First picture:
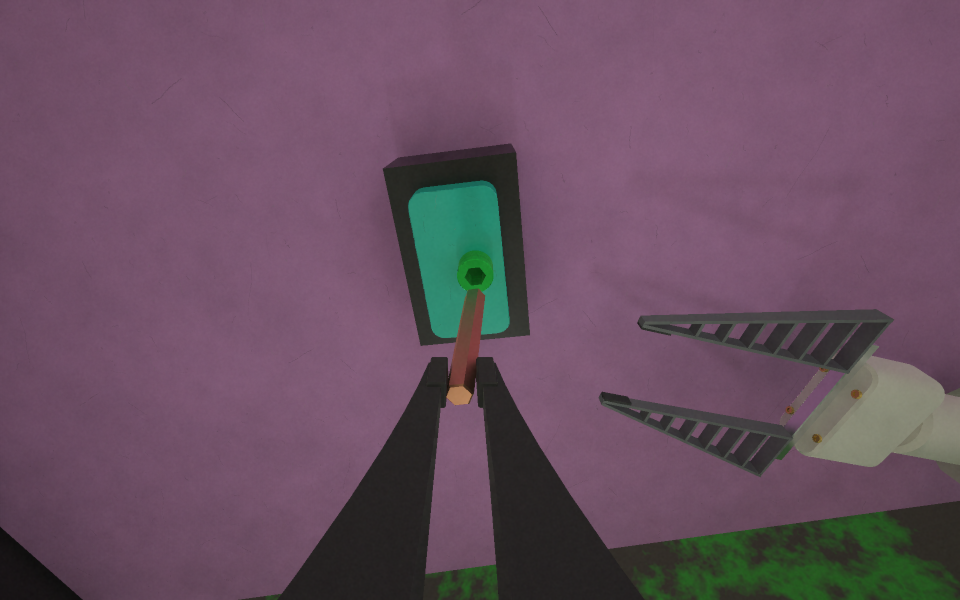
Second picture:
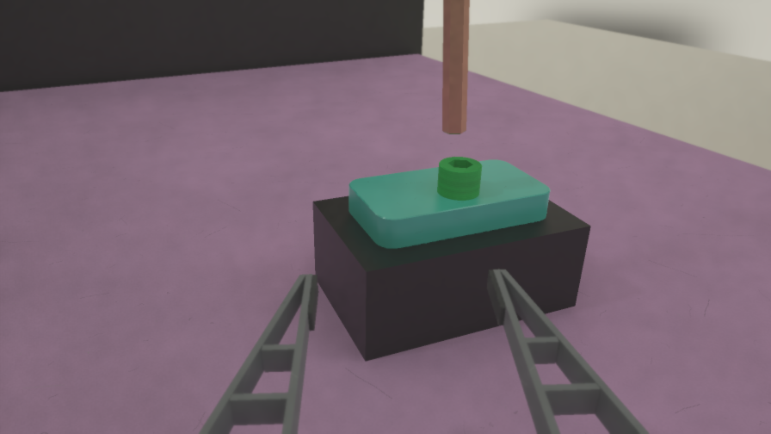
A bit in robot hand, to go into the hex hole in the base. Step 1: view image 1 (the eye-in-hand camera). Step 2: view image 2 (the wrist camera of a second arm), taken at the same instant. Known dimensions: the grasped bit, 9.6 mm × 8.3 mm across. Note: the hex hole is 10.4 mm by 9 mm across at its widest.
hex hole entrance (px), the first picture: [475, 276]
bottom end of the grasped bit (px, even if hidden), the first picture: [475, 296]
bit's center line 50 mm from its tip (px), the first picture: [464, 362]
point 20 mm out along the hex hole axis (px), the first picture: [474, 294]
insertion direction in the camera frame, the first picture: [0.01, -0.44, 0.90]
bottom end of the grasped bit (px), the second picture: [454, 131]
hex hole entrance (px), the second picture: [460, 163]
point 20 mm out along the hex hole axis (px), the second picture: [464, 116]
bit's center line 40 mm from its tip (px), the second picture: [456, 26]
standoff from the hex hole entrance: 14.0 mm
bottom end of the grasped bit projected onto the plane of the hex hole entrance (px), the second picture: [451, 164]
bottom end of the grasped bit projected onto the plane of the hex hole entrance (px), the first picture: [475, 284]
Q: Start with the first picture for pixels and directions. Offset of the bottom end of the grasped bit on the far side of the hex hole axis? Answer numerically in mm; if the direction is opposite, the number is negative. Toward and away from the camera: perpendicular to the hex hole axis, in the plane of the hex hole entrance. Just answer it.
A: 4.0
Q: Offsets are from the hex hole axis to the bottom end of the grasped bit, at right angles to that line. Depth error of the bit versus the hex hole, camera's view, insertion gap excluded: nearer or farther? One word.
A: farther
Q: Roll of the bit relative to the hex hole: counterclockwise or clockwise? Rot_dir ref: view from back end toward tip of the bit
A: counterclockwise
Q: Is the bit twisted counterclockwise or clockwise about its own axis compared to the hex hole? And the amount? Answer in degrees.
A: counterclockwise, 4°
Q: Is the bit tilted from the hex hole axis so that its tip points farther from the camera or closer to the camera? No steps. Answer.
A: closer
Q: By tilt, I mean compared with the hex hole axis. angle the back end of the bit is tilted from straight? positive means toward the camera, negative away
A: -2°
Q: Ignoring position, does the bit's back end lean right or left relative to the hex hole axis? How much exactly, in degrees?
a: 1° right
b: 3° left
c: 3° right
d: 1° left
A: b
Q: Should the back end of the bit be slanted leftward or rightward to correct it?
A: It should be slanted rightward.
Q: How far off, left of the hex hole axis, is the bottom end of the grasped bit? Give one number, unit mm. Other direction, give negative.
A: -0.4
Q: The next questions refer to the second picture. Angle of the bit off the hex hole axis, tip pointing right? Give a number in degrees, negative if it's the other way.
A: 3
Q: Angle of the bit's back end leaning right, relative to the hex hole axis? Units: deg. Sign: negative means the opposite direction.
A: -3
